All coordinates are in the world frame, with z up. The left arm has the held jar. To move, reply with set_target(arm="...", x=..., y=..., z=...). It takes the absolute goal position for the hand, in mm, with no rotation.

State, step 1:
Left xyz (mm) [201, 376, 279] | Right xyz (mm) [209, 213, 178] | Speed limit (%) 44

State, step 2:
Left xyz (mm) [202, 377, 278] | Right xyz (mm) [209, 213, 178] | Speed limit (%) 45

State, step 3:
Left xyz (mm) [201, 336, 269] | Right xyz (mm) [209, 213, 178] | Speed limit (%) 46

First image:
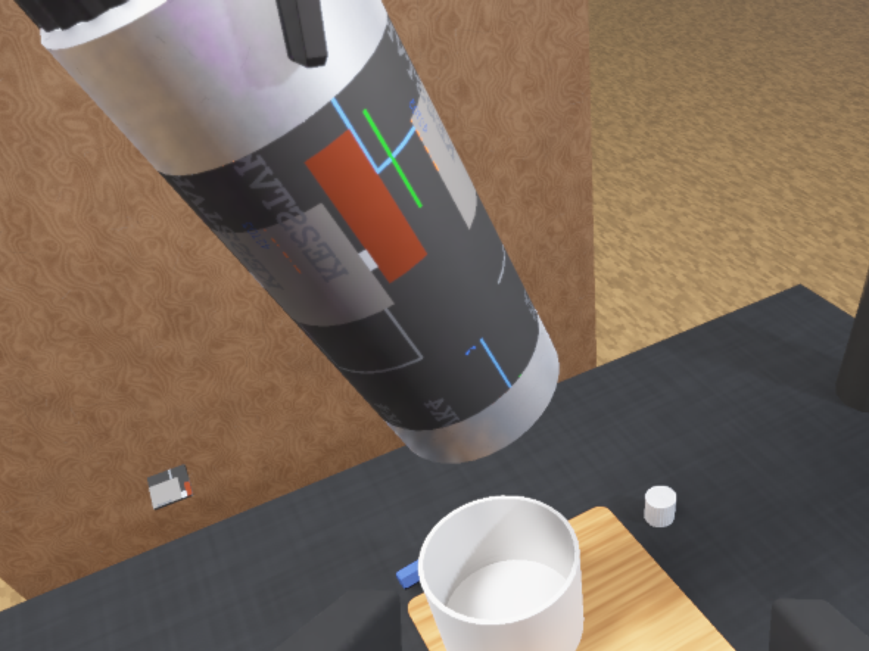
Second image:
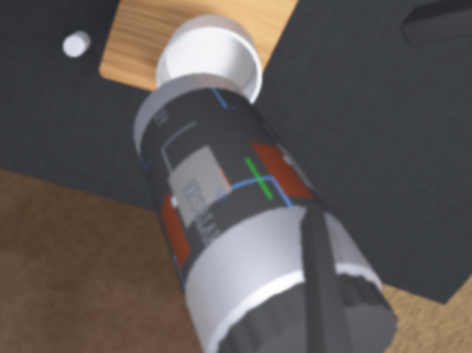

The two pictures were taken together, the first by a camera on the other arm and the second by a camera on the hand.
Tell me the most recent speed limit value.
46%

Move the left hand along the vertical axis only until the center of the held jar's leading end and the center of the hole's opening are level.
set_target(arm="left", x=201, y=336, z=178)
